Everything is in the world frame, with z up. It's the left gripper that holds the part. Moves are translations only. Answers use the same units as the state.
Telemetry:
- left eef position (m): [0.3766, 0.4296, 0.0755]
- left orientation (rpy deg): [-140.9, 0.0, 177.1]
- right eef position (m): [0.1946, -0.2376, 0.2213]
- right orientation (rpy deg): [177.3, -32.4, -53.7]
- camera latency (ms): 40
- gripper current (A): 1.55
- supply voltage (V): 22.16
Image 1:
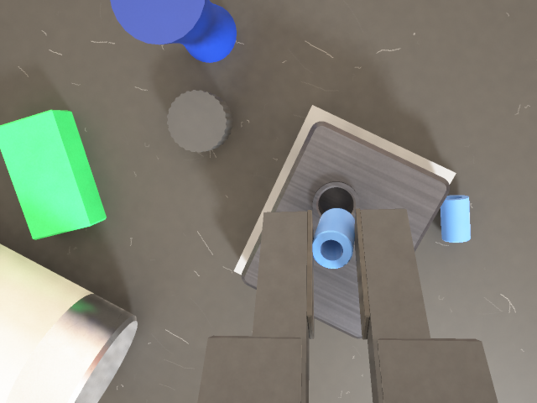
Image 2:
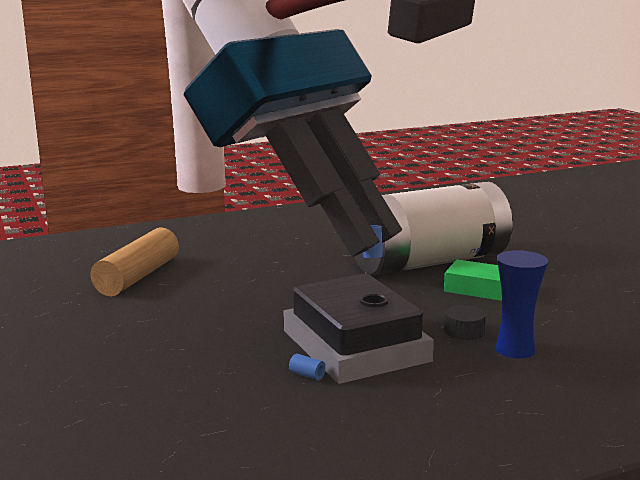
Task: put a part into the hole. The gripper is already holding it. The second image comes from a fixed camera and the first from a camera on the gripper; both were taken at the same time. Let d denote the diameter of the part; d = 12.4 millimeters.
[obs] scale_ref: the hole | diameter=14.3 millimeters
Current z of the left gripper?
0.0755

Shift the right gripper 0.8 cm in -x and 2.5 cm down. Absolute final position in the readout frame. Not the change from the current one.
[0.1866, -0.2376, 0.1963]

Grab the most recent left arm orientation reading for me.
[-140.9, 0.0, 177.1]
